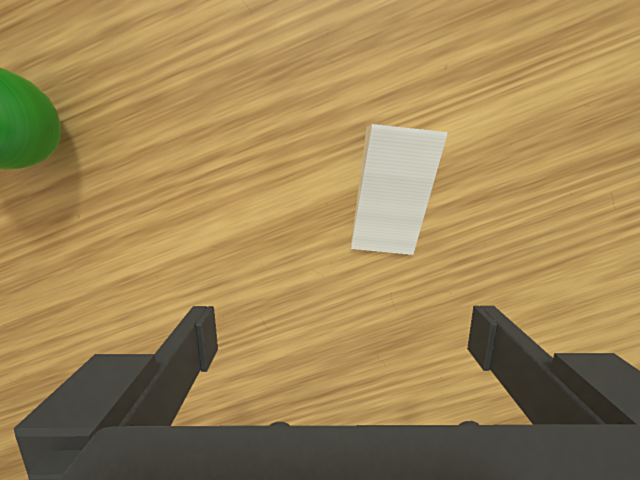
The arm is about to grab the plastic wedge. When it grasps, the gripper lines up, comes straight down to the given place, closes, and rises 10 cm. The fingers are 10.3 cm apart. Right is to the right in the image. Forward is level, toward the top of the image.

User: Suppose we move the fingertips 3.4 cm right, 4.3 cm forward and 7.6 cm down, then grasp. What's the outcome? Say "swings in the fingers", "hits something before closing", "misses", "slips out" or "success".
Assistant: success
